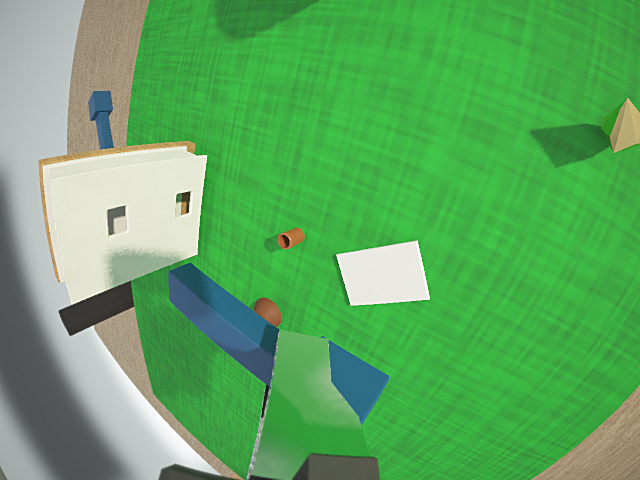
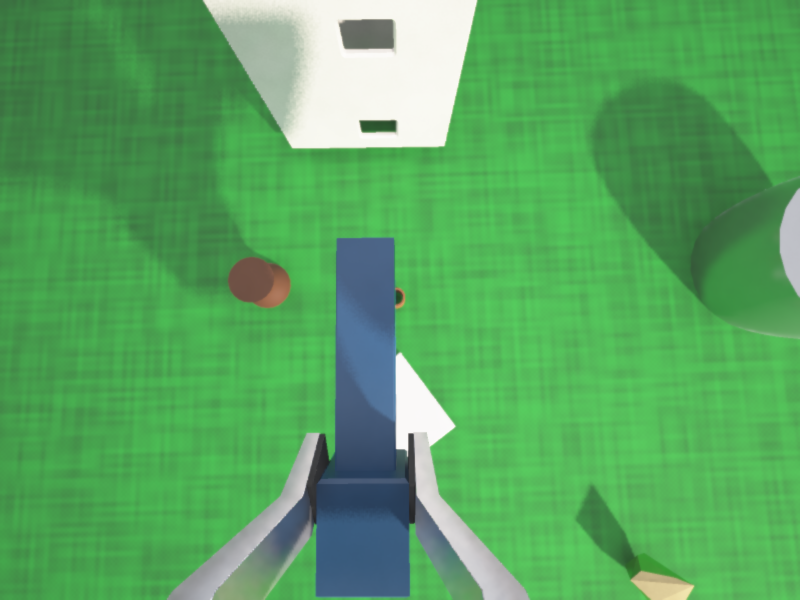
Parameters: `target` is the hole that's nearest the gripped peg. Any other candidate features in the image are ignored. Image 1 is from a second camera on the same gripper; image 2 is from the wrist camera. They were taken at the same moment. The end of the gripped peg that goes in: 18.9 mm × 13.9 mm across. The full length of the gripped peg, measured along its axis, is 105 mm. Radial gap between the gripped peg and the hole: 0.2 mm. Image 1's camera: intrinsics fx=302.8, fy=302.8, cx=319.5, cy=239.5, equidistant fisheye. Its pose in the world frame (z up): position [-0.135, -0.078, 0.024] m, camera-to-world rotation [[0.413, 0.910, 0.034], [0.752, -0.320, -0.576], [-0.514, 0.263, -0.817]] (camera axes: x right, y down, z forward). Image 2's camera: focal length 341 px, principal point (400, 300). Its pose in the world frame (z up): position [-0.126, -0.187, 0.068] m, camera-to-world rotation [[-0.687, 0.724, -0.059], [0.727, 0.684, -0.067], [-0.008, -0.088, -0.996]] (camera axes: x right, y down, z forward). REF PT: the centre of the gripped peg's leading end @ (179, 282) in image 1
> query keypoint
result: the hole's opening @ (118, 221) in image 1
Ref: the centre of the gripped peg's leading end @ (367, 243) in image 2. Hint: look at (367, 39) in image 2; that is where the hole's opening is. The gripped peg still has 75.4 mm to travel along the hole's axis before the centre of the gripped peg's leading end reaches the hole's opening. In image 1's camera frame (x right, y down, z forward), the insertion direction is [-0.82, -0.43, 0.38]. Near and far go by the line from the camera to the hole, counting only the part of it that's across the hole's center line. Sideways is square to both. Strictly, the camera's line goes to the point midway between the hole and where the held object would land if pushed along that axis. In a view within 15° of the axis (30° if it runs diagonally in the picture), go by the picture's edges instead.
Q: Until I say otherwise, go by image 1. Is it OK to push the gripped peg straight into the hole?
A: Yes. It's lined up and straight, so slide it straight in.
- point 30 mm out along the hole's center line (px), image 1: (137, 241)
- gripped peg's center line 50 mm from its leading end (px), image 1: (251, 341)
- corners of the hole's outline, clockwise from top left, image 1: (107, 210), (126, 205), (127, 232), (109, 237)
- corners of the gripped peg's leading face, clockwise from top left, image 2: (335, 238), (394, 237), (395, 247), (343, 248)
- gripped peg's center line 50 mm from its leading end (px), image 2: (367, 391)
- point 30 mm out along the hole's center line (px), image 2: (367, 117)
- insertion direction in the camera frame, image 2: [-0.01, -1.00, 0.09]
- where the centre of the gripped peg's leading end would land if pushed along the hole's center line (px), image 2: (366, 39)
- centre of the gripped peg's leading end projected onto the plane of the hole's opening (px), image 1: (118, 221)
